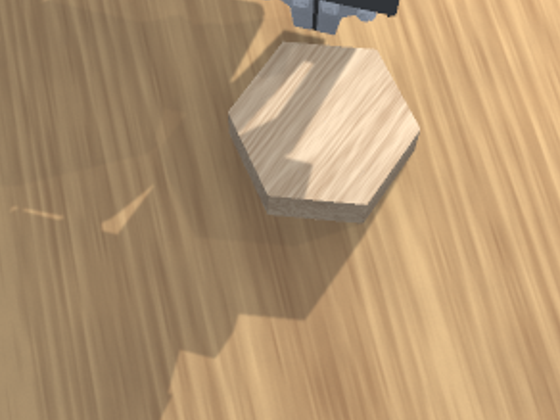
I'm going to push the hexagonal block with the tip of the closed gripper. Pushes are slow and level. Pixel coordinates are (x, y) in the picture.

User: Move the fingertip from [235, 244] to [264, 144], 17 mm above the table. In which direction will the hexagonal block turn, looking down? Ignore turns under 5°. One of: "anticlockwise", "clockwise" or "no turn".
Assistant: clockwise
